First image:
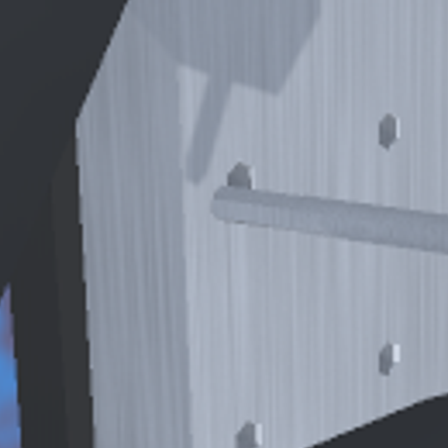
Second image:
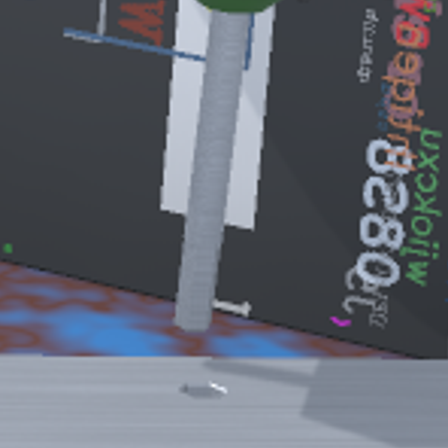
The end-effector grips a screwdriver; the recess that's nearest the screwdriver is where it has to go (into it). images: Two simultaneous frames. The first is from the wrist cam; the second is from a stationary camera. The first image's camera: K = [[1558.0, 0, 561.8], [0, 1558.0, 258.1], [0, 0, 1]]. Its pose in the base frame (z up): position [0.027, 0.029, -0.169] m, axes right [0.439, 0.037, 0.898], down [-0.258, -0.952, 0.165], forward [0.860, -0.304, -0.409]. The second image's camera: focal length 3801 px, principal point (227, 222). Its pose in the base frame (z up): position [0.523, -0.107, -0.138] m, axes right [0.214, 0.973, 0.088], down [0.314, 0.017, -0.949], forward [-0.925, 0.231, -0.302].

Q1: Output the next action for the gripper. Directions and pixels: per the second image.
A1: Swing the screwdriver's tail end 6.0° further from the camera, pivoting on its tip. Roll it 2.4° clockwise, as seen from its tail end. Move the screwdriver 1.7 mm to the right and 8.6 mm nearer to the camera. Then slide it straight in.
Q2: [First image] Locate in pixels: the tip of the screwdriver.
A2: (220, 202)
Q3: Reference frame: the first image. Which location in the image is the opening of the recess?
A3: (240, 182)
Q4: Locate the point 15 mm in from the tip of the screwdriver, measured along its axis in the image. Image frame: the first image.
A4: (347, 220)
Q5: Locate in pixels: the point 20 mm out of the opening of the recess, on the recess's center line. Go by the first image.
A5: (393, 210)
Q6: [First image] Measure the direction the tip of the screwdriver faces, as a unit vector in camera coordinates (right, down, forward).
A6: [-0.94, -0.13, 0.31]
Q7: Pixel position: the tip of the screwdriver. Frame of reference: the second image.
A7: (192, 325)
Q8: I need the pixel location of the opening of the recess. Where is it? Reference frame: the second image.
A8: (202, 390)
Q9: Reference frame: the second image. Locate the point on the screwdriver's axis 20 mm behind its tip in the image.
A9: (213, 150)
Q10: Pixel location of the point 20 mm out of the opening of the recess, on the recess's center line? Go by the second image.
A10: (219, 205)
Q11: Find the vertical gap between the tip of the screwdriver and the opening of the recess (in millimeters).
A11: 3.9 mm
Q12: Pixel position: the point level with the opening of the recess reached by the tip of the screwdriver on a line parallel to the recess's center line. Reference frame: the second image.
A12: (189, 361)
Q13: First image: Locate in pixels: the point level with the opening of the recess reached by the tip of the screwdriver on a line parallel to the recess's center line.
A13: (190, 197)
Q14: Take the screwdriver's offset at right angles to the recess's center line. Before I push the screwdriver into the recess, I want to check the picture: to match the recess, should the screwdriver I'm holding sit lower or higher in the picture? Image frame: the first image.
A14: higher
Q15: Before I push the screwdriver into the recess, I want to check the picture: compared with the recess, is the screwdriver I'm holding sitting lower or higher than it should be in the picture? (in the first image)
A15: lower
